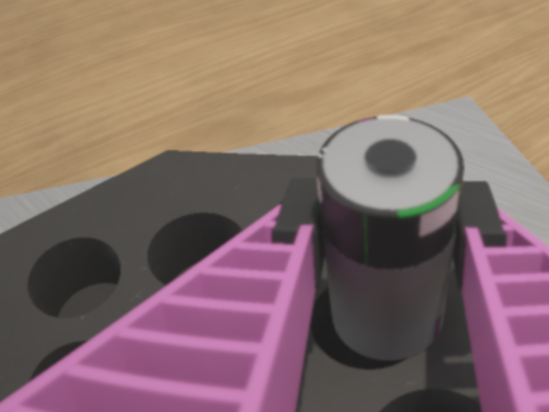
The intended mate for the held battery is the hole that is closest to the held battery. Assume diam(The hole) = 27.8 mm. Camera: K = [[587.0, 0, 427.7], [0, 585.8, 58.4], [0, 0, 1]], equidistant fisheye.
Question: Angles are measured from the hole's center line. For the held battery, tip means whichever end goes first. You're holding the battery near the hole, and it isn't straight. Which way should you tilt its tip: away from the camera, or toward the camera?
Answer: toward

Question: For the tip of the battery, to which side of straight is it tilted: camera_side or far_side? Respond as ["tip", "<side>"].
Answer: ["tip", "far_side"]

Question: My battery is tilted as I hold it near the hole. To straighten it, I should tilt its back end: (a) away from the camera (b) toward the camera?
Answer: a

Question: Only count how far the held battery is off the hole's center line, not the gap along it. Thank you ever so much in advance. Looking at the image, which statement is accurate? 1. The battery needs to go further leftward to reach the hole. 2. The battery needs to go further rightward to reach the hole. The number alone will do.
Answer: 1

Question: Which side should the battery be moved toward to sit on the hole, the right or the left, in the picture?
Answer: left

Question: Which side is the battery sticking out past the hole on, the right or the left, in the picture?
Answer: right

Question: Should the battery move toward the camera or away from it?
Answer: toward

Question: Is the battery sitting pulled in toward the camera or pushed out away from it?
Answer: Pushed out away from the camera, 1 mm.

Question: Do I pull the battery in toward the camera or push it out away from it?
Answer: Pull it in toward the camera, 1 mm.
